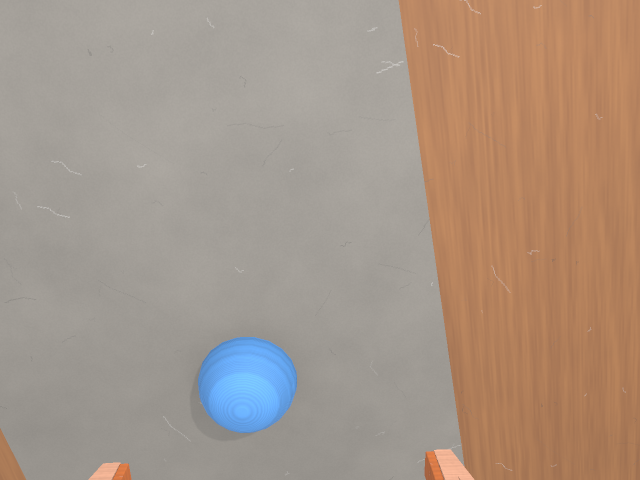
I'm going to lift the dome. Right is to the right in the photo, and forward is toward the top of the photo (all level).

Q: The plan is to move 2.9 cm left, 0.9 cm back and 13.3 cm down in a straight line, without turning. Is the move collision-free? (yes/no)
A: no
